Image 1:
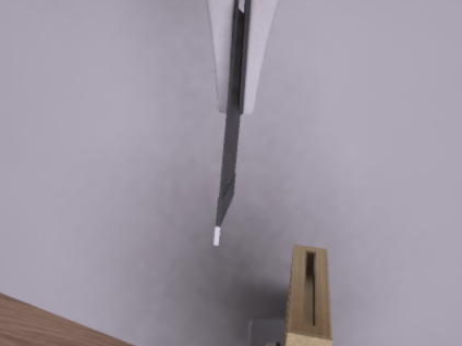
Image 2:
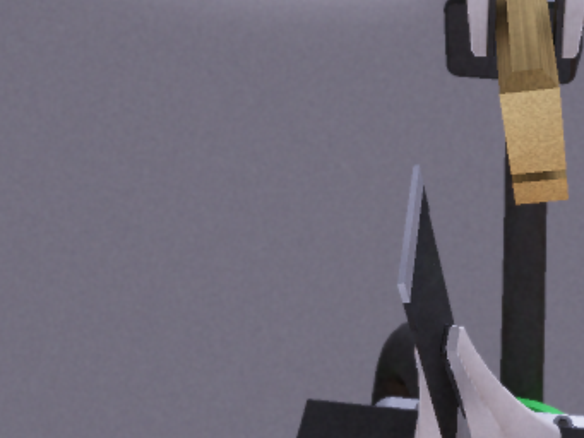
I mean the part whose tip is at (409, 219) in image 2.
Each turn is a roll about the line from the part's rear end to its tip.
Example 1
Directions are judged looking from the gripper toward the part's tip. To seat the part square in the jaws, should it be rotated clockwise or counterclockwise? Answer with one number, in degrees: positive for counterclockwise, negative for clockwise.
8

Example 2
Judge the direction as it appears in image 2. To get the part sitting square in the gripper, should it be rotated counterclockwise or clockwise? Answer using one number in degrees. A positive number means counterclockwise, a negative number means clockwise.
-8

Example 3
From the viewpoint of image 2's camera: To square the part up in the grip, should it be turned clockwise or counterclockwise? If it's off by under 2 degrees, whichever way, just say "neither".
clockwise
